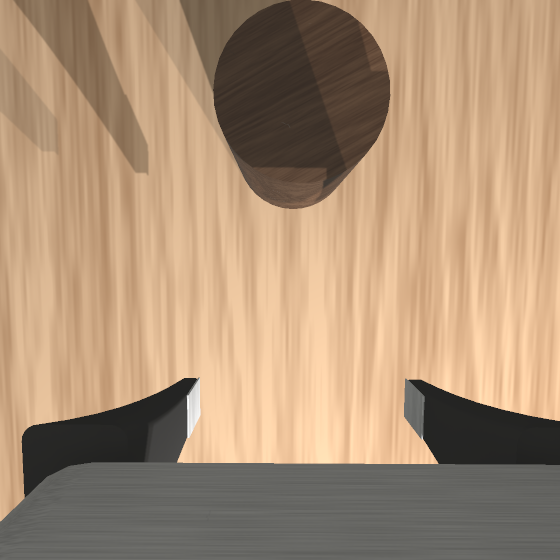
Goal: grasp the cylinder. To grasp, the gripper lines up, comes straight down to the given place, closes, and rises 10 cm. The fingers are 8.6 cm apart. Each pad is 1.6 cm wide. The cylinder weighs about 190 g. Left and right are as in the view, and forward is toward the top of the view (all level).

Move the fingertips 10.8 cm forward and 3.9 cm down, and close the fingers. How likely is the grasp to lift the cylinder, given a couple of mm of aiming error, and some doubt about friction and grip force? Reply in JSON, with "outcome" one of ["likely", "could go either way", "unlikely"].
{"outcome": "likely"}
